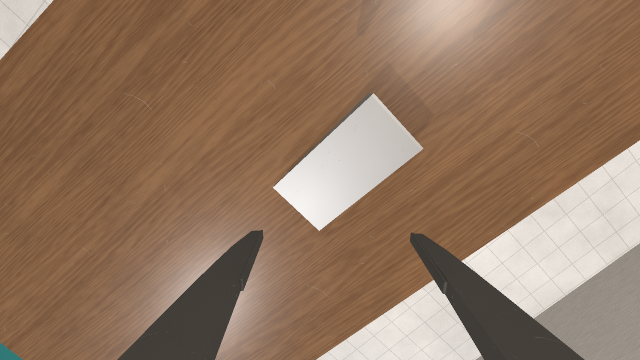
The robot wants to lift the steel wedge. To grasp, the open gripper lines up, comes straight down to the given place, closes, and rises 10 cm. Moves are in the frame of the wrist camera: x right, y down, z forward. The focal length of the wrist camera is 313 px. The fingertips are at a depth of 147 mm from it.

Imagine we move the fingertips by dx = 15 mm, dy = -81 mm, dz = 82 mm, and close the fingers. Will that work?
No
